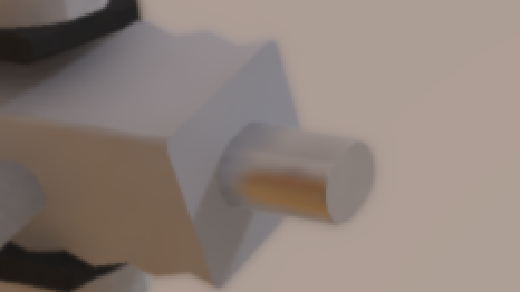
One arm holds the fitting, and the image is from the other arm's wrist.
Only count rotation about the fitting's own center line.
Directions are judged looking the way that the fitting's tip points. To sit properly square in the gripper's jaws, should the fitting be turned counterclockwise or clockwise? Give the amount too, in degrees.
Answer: 16 degrees counterclockwise
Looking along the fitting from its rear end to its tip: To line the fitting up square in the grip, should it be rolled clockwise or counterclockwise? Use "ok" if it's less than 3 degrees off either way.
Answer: Counterclockwise
